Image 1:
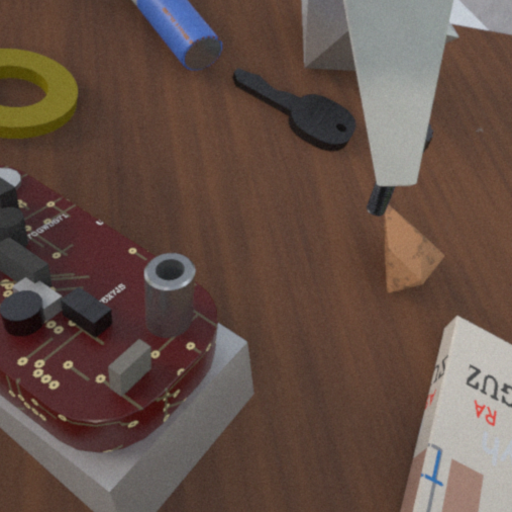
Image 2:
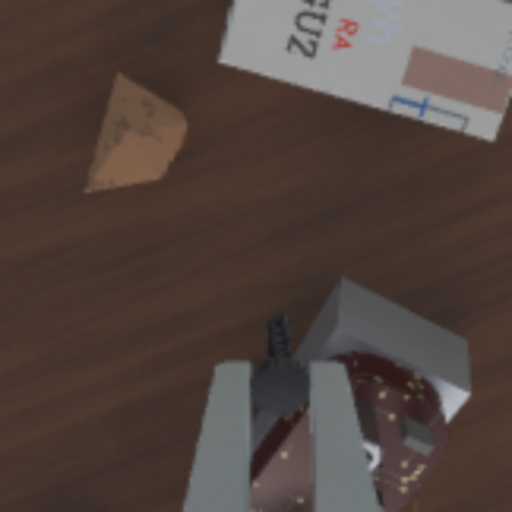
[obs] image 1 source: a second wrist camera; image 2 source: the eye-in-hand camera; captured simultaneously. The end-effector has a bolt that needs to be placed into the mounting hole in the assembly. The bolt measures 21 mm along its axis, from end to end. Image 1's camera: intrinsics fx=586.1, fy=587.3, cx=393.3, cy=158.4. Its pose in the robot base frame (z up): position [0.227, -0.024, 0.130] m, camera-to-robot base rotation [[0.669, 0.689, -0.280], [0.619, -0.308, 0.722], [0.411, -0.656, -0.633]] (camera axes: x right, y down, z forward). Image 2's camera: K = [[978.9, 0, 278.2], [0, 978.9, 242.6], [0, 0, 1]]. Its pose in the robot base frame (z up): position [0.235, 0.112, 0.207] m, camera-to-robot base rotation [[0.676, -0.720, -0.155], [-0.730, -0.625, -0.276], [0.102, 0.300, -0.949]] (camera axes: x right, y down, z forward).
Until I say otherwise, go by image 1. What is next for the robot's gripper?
Tilt the bolt's tail end 3.0° left, pivoting on its tip. Shift the bolt 35.1 mm left and 16.9 mm closer to the camera. Then guide it straight in.
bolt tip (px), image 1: (375, 209)
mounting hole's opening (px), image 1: (170, 269)
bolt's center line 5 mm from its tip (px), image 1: (382, 191)
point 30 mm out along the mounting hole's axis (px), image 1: (171, 131)
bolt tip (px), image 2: (278, 323)
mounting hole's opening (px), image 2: (360, 458)
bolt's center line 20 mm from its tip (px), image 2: (280, 386)
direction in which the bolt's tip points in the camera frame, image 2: [-0.01, -0.42, 0.91]
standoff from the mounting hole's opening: 5.9 mm
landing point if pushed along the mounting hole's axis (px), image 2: (278, 305)
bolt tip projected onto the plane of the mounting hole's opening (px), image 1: (369, 230)
